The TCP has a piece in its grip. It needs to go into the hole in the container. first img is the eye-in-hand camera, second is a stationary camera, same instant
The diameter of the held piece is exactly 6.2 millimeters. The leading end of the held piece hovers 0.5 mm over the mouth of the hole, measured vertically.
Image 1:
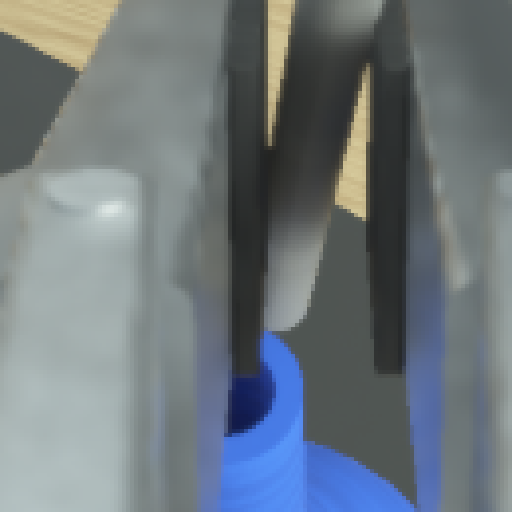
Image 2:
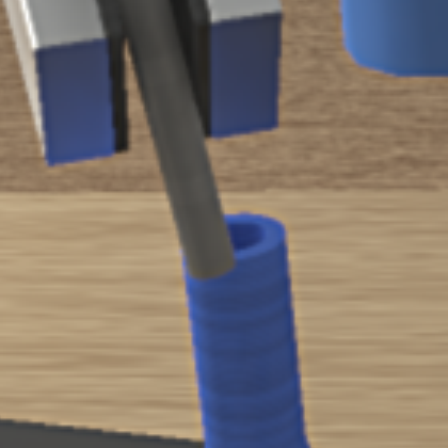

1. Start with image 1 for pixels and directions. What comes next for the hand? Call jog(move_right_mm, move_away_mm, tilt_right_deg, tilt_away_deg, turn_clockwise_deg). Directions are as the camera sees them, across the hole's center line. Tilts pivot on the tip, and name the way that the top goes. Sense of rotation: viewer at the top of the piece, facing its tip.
jog(-4.9, -8.4, -7, 1, 0)
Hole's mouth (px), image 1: (226, 390)
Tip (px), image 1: (275, 300)
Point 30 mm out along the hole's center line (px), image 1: (209, 203)
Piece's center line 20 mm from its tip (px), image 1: (300, 180)
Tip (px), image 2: (211, 267)
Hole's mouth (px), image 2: (233, 236)
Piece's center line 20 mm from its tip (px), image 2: (174, 125)
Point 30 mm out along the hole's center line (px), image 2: (209, 20)
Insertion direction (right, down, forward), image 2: [0.07, 0.92, 0.38]
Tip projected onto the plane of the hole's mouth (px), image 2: (212, 270)
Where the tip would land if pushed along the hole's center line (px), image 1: (275, 303)

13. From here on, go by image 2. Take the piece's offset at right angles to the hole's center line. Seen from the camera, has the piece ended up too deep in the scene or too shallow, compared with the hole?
Too shallow

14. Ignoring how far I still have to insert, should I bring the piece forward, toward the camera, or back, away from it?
I should bring it back.

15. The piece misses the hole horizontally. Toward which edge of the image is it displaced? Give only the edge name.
left
